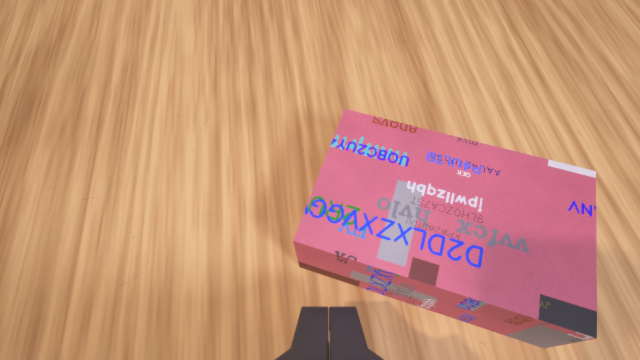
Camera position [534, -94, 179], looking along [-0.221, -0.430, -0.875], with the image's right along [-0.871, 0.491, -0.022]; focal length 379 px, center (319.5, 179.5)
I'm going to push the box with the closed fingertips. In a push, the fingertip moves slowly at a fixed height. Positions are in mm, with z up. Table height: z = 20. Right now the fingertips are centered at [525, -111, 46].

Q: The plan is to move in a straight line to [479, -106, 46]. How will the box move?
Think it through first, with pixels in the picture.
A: The push goes from [328, 321] to [449, 267].
In the picture, it goes mostly right.
The center of mass is at [438, 222]. Projected to the push's height, it's at [445, 212].
The push's line passes below the center of mass.
Pushing right, below the center of mass, turns it counterclockwise.
Answer: It slides, and turns counterclockwise by about 15° (seen from above).
